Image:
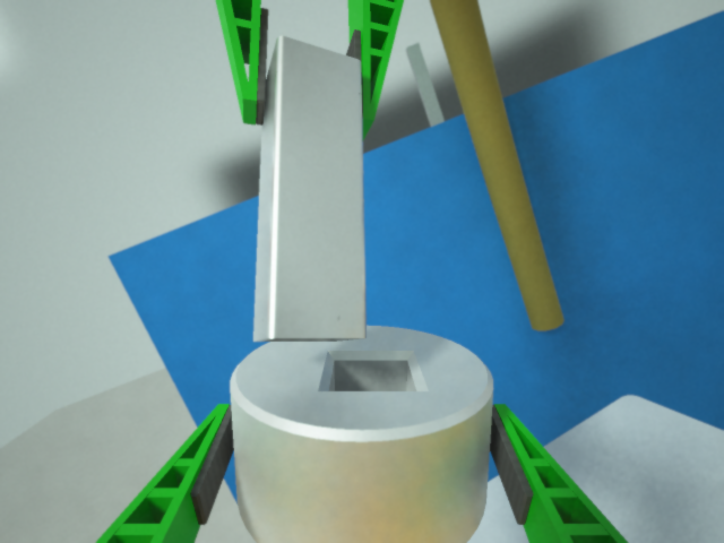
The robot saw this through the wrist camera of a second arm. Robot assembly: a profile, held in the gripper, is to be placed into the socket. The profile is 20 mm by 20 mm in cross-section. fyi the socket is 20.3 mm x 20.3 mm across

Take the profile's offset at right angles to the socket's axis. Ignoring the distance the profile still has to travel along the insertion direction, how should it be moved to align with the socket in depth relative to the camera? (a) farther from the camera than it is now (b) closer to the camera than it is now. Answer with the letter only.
a
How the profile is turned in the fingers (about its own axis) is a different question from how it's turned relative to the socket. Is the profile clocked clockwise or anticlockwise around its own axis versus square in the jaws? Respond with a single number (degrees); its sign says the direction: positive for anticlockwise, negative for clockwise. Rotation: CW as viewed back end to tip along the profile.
+7
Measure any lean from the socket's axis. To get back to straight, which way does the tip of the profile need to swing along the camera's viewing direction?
Away from the camera
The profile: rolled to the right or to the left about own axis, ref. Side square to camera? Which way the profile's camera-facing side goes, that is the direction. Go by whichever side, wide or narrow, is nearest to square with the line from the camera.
Right
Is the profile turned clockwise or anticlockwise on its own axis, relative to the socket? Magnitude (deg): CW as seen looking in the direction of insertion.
24° anticlockwise
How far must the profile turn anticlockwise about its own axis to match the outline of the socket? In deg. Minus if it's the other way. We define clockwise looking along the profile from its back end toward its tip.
-24
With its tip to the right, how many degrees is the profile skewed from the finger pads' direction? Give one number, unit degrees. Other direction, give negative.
0
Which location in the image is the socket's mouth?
(371, 368)
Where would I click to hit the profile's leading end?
(307, 340)
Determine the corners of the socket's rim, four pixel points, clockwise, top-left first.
(334, 353), (407, 353), (418, 387), (327, 387)
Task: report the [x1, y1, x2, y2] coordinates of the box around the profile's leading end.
[252, 338, 369, 341]
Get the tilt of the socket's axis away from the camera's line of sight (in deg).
66
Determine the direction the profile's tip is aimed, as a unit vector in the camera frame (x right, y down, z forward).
[0.02, 0.98, -0.21]
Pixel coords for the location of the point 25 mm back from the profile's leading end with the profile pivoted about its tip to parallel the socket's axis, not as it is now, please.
(304, 222)
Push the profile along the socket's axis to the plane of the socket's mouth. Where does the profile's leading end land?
(308, 392)
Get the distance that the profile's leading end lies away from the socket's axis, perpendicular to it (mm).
18.8
